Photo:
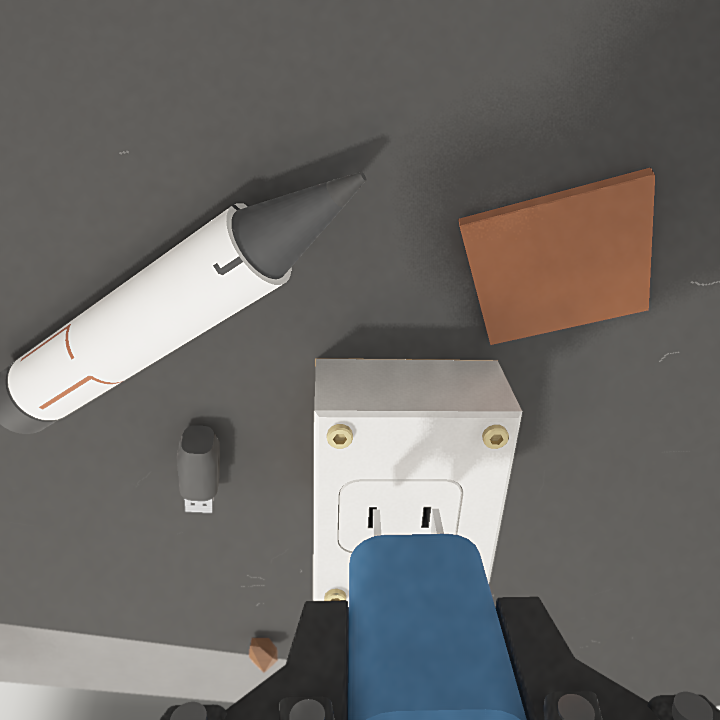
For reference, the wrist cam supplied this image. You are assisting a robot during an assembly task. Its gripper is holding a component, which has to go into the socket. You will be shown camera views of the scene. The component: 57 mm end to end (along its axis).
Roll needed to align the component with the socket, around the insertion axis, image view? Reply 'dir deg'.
cw 3

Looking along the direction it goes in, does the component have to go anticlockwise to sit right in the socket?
No

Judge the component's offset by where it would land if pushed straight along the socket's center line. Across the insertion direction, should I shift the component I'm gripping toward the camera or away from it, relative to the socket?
I should shift it away from the camera.

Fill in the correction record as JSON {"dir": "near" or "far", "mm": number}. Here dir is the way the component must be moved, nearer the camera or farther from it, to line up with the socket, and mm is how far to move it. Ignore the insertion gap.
{"dir": "far", "mm": 7.0}

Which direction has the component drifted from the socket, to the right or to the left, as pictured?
It has drifted to the right.

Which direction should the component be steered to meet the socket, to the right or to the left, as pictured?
It should be steered to the left.

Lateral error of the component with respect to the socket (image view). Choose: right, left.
Right

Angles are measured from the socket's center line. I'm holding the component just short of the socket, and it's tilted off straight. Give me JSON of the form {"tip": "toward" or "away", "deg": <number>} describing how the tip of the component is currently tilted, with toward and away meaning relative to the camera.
{"tip": "away", "deg": 7}

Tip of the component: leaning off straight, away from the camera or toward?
Away

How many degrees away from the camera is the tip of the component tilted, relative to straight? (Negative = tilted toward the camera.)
7°
